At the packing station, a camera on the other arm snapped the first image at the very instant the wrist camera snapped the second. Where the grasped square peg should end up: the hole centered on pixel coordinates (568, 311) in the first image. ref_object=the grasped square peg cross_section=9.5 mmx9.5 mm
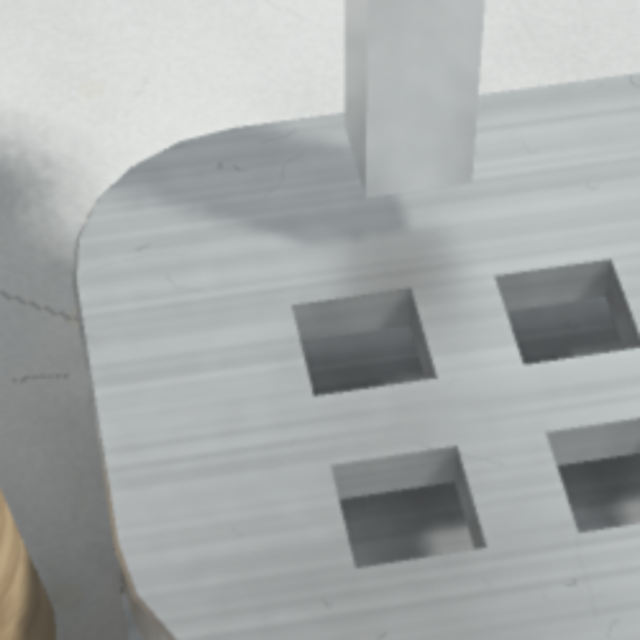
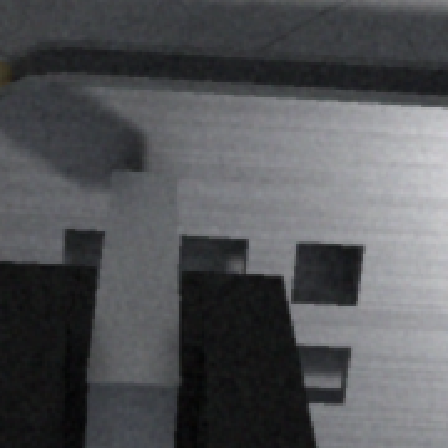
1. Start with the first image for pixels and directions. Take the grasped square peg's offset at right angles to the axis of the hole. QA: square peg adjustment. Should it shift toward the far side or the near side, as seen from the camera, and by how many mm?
Near side, 10.3 mm

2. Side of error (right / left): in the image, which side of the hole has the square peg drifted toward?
Left

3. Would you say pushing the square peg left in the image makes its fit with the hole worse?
Yes
